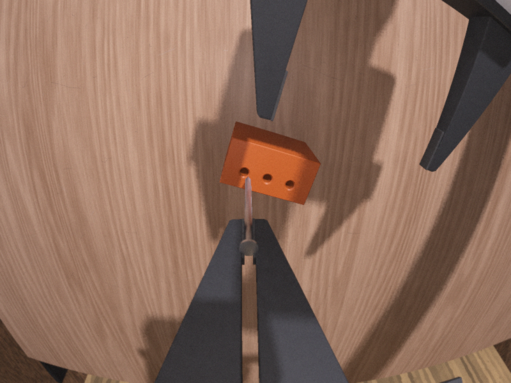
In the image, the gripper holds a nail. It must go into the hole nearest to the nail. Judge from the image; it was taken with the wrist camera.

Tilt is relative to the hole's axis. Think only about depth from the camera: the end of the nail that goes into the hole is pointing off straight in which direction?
Toward the camera
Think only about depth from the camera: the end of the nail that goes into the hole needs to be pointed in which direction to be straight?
Away from the camera
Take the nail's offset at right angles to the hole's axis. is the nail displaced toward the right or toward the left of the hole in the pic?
toward the right
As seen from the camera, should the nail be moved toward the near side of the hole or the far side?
near
